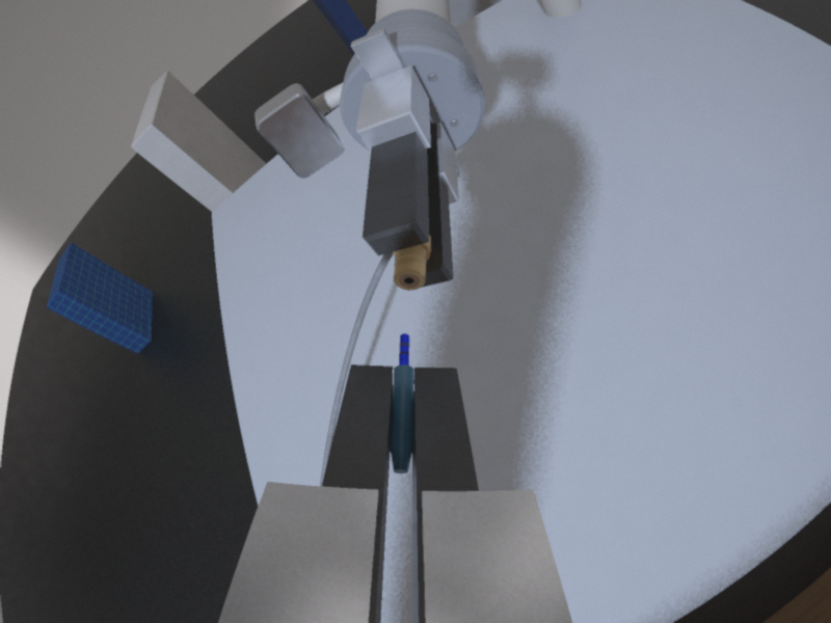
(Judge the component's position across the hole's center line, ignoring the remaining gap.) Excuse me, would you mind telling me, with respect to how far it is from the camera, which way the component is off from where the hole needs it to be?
Too near the camera
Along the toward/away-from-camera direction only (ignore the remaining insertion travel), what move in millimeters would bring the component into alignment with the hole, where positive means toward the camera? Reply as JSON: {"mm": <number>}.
{"mm": -2}
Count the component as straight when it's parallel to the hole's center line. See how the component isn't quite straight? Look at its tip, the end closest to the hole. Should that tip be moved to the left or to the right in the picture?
Right
